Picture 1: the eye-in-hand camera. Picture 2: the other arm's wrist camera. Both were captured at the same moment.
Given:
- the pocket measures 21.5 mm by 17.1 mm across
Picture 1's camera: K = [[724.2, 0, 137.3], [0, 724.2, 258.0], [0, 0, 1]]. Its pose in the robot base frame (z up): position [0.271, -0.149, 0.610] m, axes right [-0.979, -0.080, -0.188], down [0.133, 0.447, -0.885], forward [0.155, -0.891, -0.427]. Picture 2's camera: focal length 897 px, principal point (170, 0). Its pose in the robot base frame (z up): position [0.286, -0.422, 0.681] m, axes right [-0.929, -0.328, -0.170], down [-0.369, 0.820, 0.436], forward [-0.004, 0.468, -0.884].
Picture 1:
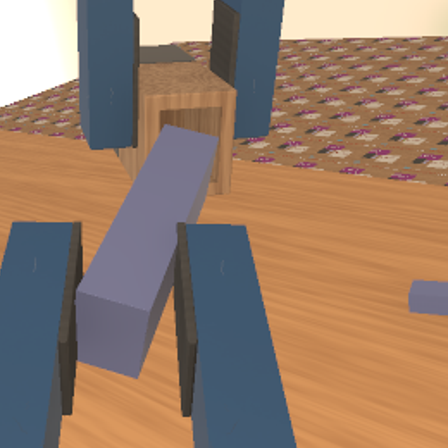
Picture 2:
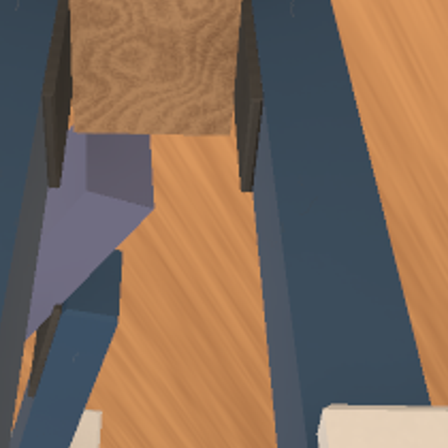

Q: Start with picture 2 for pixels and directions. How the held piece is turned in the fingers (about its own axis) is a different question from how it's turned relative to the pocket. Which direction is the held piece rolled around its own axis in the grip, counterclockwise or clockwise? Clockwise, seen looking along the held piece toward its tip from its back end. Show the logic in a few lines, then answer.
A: Across its tip, its midline runs from (85, 147) to (152, 166)
Square in the fingers, that would run from (86, 144) to (152, 169)
So it's rolled about 6° clockwise
So: clockwise
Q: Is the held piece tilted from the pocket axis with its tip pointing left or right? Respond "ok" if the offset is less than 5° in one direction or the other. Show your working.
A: Tip at (119, 157)
30 mm back along its center line: (49, 237)
If it were straight, that would be at (119, 274)
The difference has a component of 71.5 px left
At about 5.06 px/mm, that's 71.5 / 5.06 = 14.1 mm
Its back end leans asin(14.1 / 30) = 28° that way, so its tip points right
So: right
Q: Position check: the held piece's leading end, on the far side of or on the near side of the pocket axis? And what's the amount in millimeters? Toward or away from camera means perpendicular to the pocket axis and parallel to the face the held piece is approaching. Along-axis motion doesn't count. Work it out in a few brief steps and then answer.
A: Picture 2: tip at (119, 157), pocket at (153, 81)
Picture 1: tip at (185, 162), pocket at (189, 147)
Let g be the gap along the axis, d the offset away from picture 2's camera, and s the offset to the right in picture 2
s ≈ -5.7 mm
In picture 2 it looks 13.7 mm out along the axis: 0.81 g - 0.59 d - 0.01 s = 13.7
In picture 1 it looks 2.0 mm out along the axis: 0.43 g + 0.67 d + 0.6 s = 2.0
Solving: g = 15.5 mm, d = -1.9 mm
So: 1.9 mm to the near side
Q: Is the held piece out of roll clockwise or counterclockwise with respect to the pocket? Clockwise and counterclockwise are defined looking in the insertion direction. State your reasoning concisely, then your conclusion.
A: Across its tip, its midline runs from (85, 147) to (152, 166)
Matched to the pocket, that would run from (86, 143) to (152, 170)
So it's rolled about 7° clockwise
So: clockwise
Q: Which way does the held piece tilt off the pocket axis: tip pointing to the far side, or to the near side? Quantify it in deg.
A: 12° to the near side
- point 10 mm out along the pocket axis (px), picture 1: (201, 160)
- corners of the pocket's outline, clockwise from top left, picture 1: (159, 110), (222, 106), (218, 182), (158, 187)
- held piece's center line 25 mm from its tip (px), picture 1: (160, 218)
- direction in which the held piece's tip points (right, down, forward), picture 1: [0.27, -0.60, 0.76]
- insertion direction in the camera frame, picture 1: [-0.22, -0.45, 0.86]
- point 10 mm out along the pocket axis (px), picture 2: (152, 126)
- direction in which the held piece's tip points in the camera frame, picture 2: [0.50, -0.64, -0.59]
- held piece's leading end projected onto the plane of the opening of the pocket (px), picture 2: (119, 87)
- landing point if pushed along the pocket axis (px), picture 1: (169, 142)
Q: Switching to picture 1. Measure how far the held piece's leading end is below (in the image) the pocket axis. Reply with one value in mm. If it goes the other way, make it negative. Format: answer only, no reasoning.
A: -1.9
